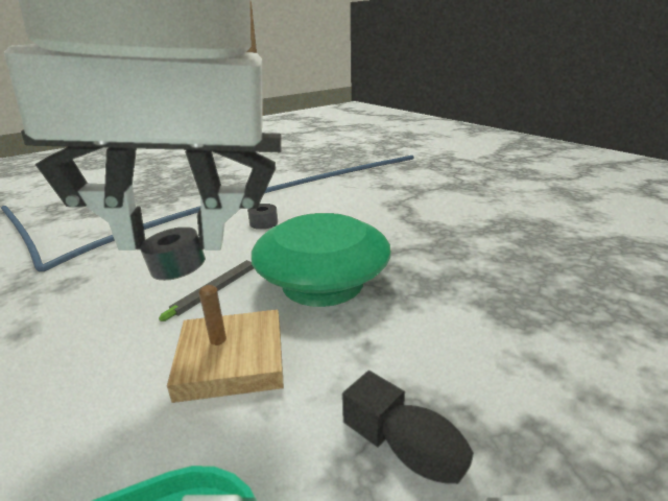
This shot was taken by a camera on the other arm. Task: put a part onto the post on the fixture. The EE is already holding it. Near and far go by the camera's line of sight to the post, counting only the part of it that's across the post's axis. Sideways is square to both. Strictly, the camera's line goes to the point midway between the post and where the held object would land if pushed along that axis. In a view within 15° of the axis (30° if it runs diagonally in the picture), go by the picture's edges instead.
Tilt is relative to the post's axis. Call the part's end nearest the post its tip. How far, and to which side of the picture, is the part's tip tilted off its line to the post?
6° to the right
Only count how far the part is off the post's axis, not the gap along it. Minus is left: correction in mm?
10 mm
